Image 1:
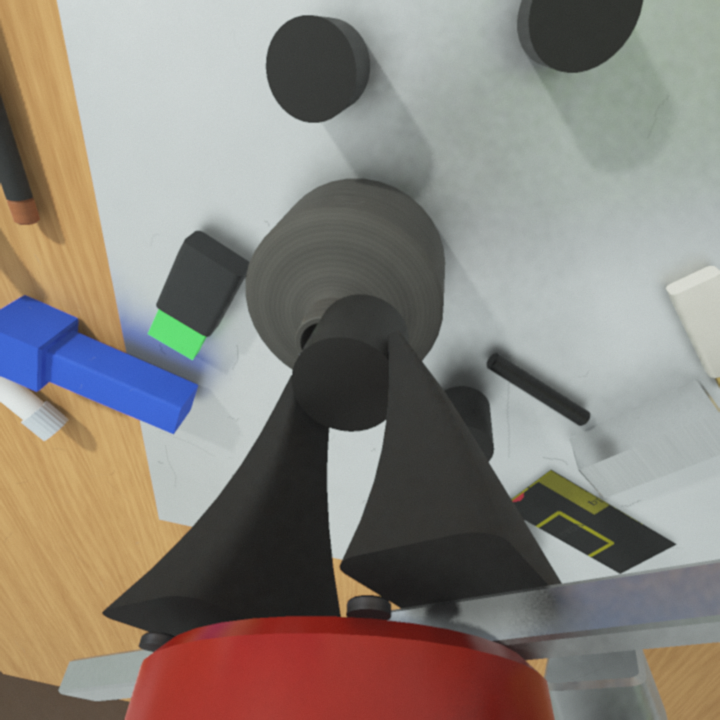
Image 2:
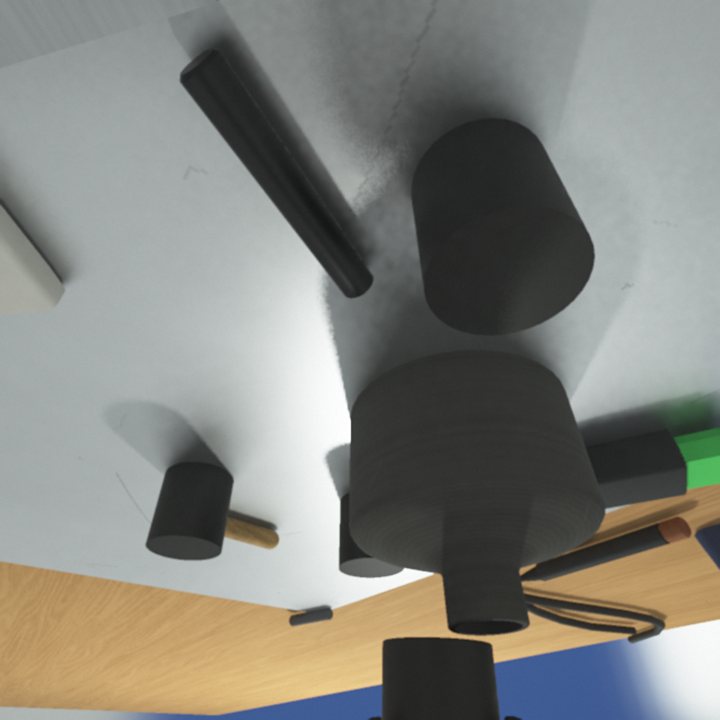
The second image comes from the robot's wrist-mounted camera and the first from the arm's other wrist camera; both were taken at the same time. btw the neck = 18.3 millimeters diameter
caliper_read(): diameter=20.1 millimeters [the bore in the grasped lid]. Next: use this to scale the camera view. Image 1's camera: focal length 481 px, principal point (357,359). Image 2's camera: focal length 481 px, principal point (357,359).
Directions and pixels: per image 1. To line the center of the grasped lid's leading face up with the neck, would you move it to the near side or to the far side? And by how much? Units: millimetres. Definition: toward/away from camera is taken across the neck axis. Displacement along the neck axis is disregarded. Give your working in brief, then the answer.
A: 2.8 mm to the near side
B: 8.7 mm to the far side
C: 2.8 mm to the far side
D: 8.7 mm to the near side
Image 1: leading end at (363,336), neck at (326,346)
Image 2: leading end at (436,642), neck at (488,628)
Let g be the gap along the axis, d the offset away from image 1's camera, and s the offset to the right in image 1
s ≈ 8.5 mm
In image 1 it looks -5.9 mm out along the axis: 0.57 g + 0.82 d - 0.05 s = -5.9
In image 2 it looks 2.3 mm out along the axis: 0.98 g - 0.09 d - 0.16 s = 2.3
Solving: g = 2.9 mm, d = -8.7 mm
Answer: B
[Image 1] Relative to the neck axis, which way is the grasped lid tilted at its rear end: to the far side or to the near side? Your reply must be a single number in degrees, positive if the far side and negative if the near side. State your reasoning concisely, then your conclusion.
If it were straight, the grasped lid would be seen about 32° from end-on
It's seen about 27° from end-on
Its rear end leans 32 - 27 = 5° to the near side, so its leading end points to the far side
Answer: -5
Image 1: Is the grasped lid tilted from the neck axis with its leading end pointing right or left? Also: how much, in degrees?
2° right
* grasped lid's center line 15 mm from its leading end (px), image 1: (353,364)
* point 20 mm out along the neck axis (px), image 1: (308,389)
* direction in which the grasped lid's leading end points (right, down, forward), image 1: [0.17, -0.47, 0.87]
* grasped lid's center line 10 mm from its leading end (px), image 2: (439,697)
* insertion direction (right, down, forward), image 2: [0.00, -0.77, 0.64]
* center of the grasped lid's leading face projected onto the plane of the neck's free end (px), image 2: (435,627)
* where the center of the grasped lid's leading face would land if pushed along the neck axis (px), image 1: (364,331)
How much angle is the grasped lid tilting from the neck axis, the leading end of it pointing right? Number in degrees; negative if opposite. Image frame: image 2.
3
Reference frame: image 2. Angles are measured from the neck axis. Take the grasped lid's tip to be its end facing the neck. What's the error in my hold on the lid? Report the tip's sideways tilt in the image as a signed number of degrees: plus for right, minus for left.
3°
